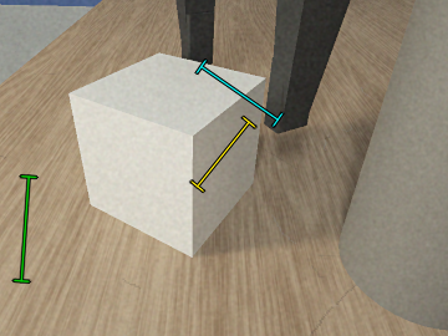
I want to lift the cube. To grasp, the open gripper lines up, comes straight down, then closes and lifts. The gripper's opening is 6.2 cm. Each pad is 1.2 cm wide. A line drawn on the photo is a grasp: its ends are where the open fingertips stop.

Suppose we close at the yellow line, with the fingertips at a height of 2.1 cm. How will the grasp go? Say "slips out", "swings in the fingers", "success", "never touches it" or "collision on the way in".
collision on the way in
